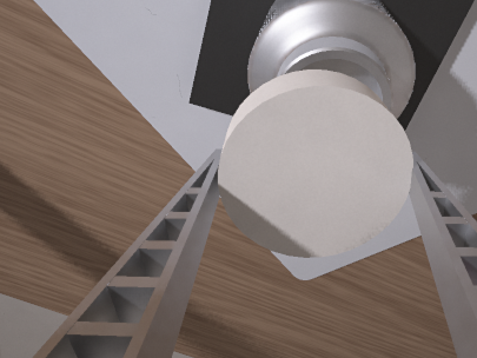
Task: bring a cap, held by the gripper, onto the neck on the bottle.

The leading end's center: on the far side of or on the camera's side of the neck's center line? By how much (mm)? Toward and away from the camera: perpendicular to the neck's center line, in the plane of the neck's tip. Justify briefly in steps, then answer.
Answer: Leading end at (311, 151), neck at (332, 104)
Gap along the axis ≈ 40.6 mm
Pushed straight on, it lands at (312, 95)
Its miss has a component of 10.0 px towards the camera
Scale that way ≈ 1.97 px/mm
Offset = 10.0 / 1.97 = 5.1 mm
Answer: 5.1 mm to the camera's side
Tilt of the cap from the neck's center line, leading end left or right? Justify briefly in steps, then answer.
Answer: Leading end at (311, 151)
10 mm back along its center line: (315, 167)
If it were straight, that would be at (311, 170)
The difference has a component of 3.8 px right
At about 3.18 px/mm, that's 3.8 / 3.18 = 1.2 mm
Its tail end leans asin(1.2 / 10) = 7° that way, so its leading end points left
Answer: left
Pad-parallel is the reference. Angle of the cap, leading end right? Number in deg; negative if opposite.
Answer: -7
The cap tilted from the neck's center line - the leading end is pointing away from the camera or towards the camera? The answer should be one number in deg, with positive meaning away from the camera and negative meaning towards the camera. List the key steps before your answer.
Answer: If it were straight, the cap would be seen about 37° from end-on
It's seen about 30° from end-on
Its tail end leans 37 - 30 = 7° towards the camera, so its leading end points away from the camera
Answer: +7
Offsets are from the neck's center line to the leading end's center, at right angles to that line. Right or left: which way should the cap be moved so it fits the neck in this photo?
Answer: right
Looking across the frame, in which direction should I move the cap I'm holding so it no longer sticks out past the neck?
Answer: To the right.
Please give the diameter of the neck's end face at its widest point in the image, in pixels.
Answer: 116
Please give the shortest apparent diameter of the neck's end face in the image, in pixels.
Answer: 101
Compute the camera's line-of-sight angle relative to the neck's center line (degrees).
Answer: 30
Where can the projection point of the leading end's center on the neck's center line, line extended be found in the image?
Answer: (338, 162)
